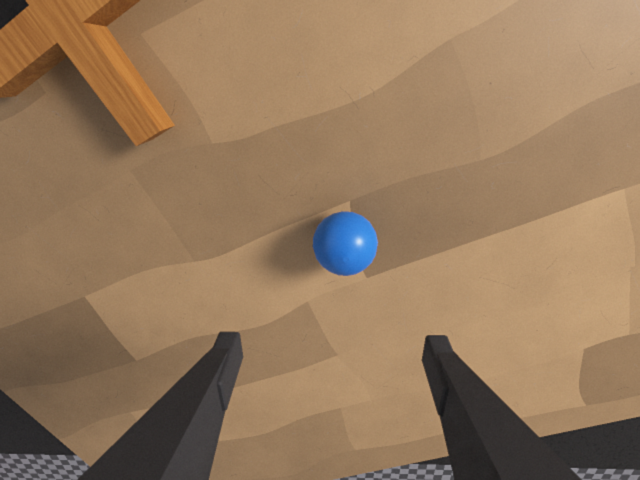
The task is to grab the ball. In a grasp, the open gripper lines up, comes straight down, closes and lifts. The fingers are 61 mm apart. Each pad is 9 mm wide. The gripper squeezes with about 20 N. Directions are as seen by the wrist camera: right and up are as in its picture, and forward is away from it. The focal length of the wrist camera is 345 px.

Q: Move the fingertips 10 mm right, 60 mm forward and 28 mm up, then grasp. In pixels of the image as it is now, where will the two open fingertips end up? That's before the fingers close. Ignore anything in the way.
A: [288, 254] and [407, 255]

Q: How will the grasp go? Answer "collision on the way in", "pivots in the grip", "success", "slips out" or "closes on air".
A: slips out

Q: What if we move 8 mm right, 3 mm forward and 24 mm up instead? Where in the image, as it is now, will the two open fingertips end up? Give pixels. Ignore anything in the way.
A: [268, 271] and [444, 273]

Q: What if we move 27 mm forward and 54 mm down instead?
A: [256, 454] and [403, 458]

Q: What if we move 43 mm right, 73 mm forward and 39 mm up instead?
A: [349, 234] and [461, 234]

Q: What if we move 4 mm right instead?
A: [253, 344] and [434, 347]
